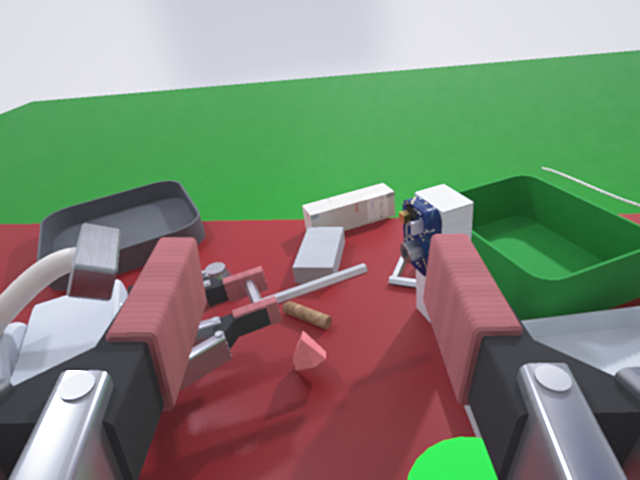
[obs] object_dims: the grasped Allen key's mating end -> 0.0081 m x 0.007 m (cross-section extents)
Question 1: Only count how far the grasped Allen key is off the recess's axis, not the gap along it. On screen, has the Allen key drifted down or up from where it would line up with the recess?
Down
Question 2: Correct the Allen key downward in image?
No
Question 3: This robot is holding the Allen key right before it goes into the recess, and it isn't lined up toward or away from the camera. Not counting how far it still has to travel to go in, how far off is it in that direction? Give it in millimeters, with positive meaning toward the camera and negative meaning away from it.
-15 mm
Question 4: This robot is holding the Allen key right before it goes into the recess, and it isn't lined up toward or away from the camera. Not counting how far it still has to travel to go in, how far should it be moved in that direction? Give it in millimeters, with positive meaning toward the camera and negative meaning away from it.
+15 mm
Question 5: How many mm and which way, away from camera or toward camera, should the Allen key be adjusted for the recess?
15 mm toward the camera.
